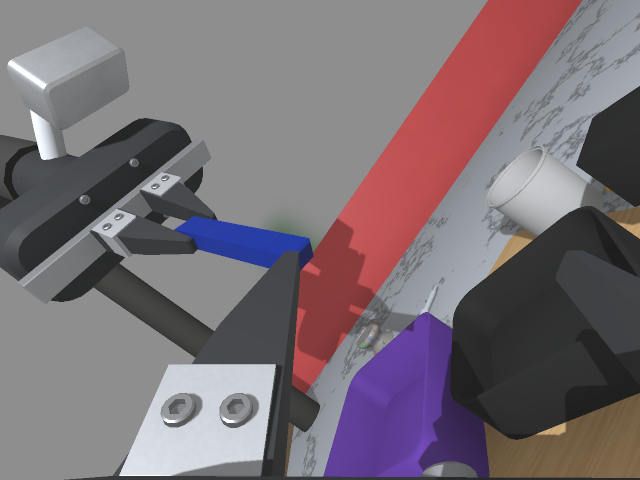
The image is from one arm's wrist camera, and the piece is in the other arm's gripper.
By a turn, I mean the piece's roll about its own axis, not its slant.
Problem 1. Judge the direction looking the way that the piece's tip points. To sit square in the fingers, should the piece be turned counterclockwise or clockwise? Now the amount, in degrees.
11 degrees clockwise
